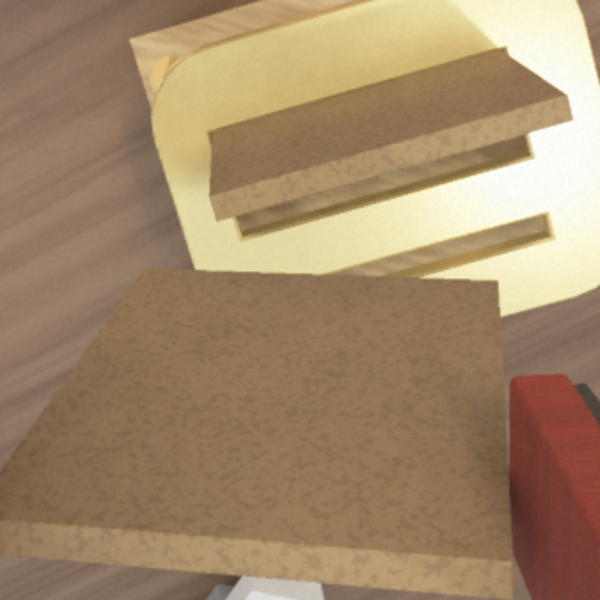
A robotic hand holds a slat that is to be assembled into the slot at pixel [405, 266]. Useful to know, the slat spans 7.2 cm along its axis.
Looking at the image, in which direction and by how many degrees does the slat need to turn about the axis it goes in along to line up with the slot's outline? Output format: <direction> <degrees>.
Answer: counterclockwise 14
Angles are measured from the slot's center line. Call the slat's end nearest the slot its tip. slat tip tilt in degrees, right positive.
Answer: 12
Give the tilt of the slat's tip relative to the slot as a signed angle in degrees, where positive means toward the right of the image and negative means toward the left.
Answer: +12°
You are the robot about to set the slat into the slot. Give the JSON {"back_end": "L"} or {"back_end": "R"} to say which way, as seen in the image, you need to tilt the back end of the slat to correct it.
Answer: {"back_end": "R"}
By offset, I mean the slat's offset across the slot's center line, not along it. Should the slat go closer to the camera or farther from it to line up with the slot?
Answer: Farther
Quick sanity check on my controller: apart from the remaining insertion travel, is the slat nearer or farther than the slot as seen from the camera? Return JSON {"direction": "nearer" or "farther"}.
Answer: {"direction": "nearer"}
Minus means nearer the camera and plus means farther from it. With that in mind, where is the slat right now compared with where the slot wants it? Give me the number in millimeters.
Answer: -16.3 mm
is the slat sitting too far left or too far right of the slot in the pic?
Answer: too far left
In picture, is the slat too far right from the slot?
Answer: No
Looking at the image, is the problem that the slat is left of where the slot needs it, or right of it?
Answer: It's left of it.
